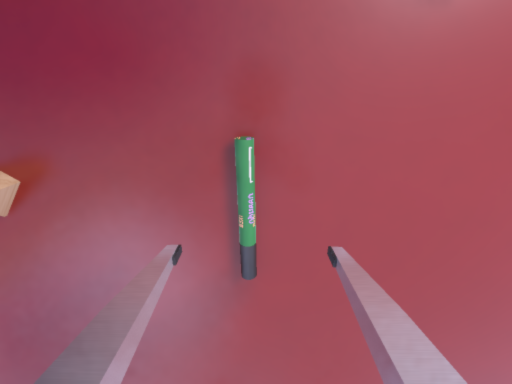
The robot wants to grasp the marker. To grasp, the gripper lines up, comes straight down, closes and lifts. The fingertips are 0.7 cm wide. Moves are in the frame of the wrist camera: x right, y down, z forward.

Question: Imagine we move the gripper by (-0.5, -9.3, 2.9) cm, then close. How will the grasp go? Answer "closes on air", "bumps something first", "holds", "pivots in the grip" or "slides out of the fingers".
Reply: closes on air

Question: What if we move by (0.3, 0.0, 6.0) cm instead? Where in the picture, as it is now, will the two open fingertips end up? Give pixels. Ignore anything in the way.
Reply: (205, 233) and (311, 234)

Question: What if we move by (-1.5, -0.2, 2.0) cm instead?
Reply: (170, 239) and (300, 241)

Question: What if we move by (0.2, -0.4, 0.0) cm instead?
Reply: (185, 241) and (330, 243)

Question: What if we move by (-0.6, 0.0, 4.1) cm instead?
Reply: (189, 237) and (306, 238)

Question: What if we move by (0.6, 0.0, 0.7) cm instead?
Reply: (193, 245) and (333, 247)

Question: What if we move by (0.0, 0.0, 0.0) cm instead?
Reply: (182, 247) and (327, 249)

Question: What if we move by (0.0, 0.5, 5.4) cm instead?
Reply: (200, 239) and (309, 241)

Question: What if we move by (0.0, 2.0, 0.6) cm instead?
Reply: (184, 273) and (324, 274)
